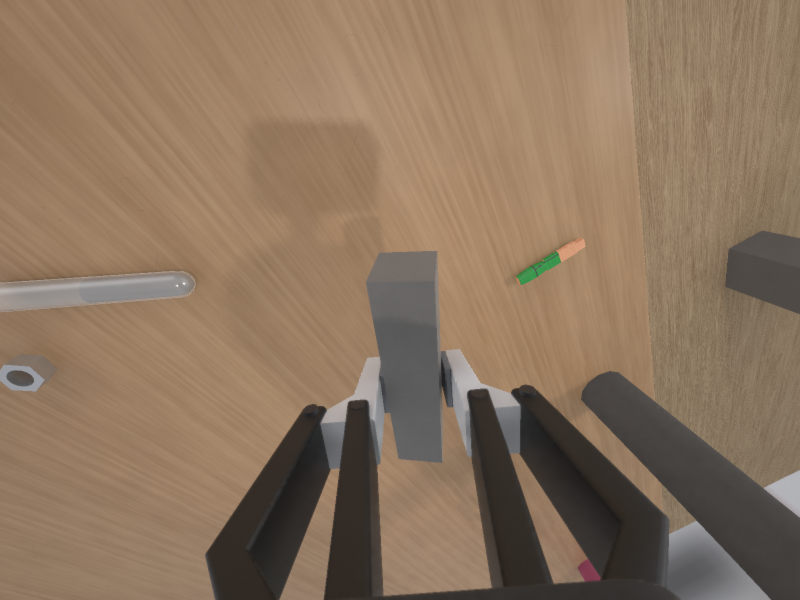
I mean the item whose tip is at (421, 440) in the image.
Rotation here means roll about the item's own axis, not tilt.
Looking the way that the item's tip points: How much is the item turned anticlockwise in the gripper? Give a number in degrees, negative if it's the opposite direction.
-9.9

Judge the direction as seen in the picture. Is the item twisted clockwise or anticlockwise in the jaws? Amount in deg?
Clockwise, 9.9 degrees
